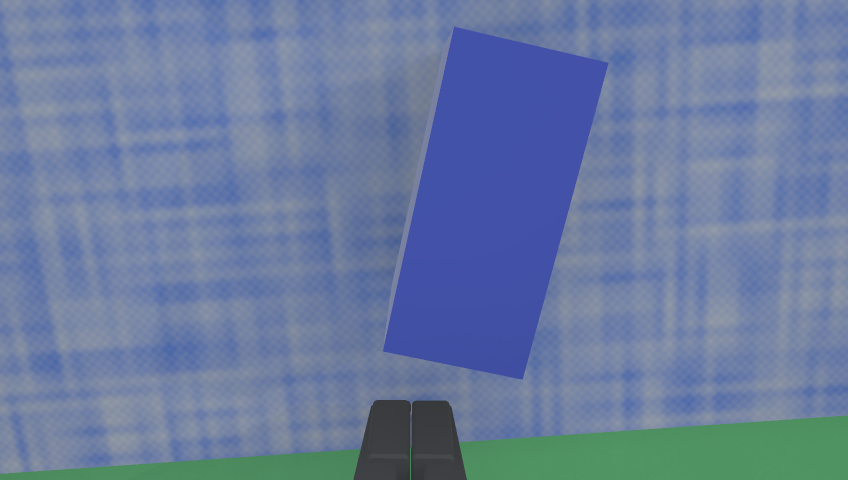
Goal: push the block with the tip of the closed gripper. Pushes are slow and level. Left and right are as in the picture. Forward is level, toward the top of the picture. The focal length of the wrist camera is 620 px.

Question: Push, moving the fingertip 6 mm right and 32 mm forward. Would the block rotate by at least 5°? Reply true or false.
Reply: false

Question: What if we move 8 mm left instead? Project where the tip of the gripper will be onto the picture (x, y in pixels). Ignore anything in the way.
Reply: [371, 438]

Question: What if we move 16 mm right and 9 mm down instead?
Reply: [485, 415]

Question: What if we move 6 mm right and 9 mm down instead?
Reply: [437, 415]
